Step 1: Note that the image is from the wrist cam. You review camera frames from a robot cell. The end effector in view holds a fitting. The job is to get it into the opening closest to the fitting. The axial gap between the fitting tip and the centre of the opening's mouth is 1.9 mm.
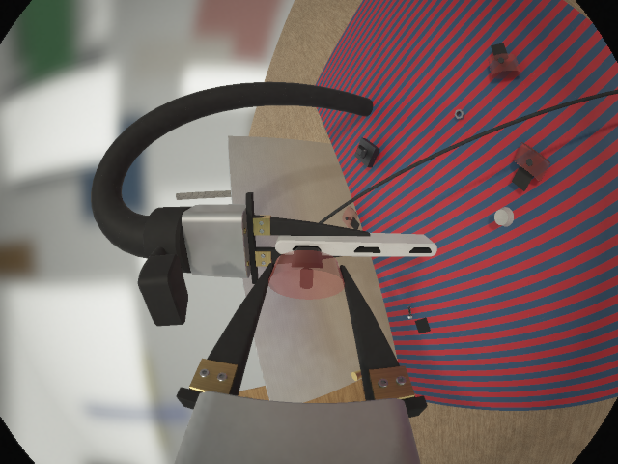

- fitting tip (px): (307, 249)
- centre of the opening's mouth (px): (306, 248)
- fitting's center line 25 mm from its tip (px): (307, 262)
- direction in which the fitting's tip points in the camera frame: [0.03, -0.34, 0.94]
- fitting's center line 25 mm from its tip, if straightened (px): (307, 262)
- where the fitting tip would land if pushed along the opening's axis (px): (307, 248)
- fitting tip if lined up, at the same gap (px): (306, 249)
